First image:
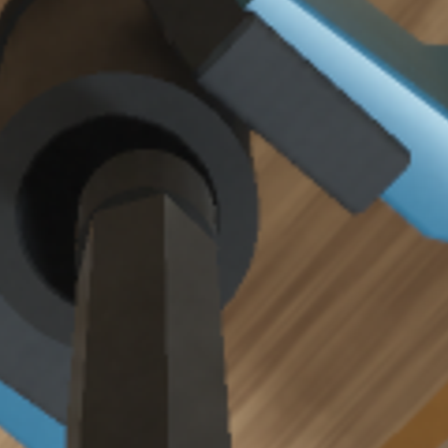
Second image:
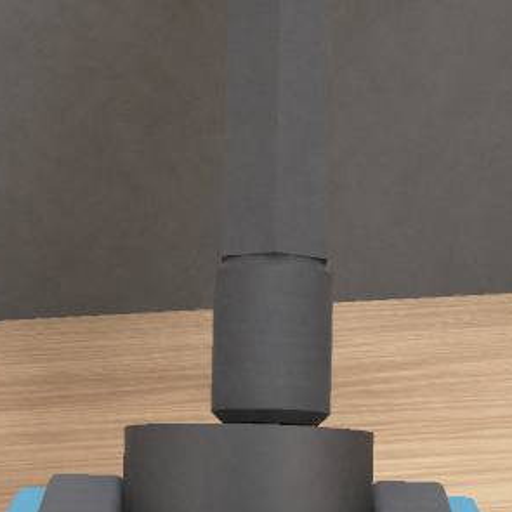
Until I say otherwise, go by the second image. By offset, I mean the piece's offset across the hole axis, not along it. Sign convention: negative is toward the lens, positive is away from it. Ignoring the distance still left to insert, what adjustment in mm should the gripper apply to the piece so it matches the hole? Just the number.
1.3
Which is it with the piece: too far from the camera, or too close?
Too close to the camera, 1.3 mm.
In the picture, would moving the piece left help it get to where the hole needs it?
Yes
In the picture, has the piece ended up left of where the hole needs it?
No
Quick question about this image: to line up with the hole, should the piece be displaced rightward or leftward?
It should be displaced leftward.
